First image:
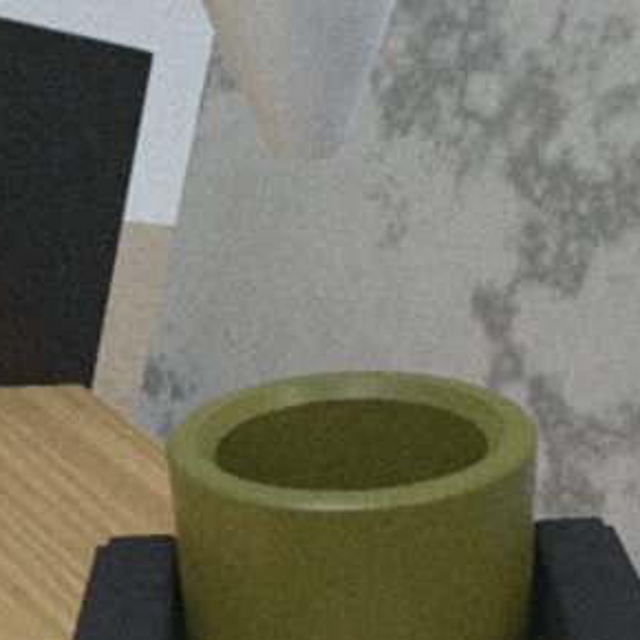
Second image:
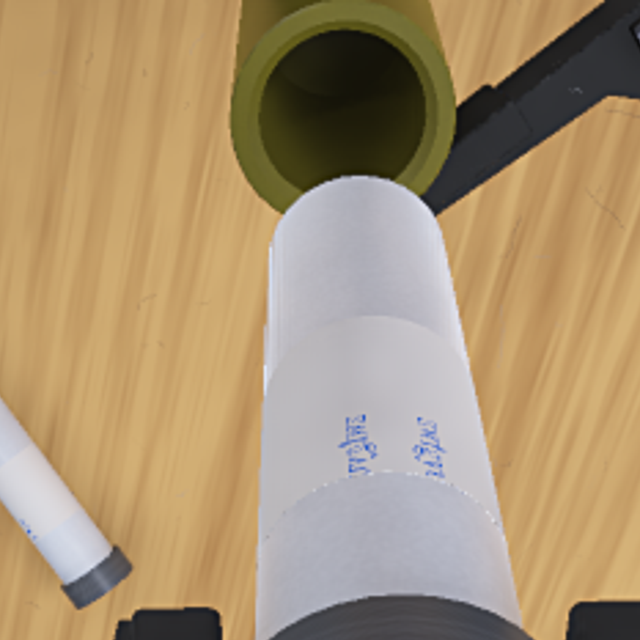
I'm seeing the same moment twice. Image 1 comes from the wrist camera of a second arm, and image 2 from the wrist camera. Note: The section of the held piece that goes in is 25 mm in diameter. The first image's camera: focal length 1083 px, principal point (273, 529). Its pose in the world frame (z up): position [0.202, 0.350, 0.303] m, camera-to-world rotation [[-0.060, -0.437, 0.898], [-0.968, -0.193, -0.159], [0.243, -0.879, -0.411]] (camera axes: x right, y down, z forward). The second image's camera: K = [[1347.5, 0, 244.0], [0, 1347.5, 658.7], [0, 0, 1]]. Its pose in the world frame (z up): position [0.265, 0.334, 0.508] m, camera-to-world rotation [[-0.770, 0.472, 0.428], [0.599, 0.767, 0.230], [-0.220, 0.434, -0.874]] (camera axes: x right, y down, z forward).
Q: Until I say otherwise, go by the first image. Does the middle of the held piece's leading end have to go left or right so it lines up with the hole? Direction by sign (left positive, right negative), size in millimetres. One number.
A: -3.0

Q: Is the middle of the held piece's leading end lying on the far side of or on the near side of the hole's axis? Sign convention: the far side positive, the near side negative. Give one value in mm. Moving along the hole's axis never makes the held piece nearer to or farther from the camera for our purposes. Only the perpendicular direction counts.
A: +1.1
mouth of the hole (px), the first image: (349, 427)
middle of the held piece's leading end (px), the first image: (307, 155)
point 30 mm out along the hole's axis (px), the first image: (338, 118)
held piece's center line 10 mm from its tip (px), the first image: (302, 38)
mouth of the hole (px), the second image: (342, 122)
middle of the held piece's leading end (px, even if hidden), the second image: (351, 202)
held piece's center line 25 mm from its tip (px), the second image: (356, 271)
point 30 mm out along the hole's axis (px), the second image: (347, 190)
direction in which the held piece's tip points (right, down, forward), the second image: [0.03, -0.65, 0.76]
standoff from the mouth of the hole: 26.8 mm
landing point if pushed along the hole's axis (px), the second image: (346, 140)
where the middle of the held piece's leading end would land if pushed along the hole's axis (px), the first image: (320, 425)
